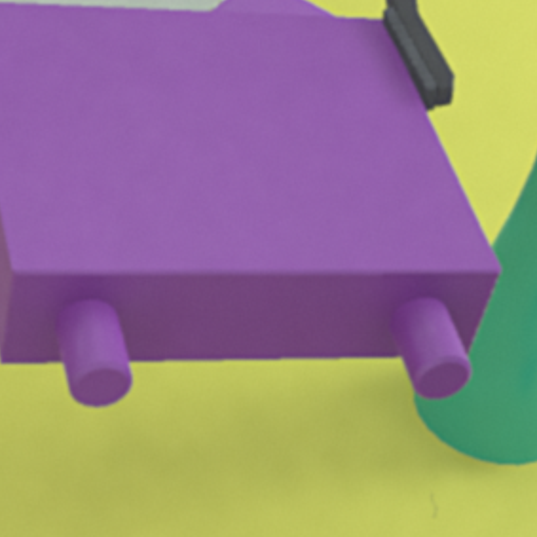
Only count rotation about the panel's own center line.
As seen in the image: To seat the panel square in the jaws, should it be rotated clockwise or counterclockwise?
Counterclockwise
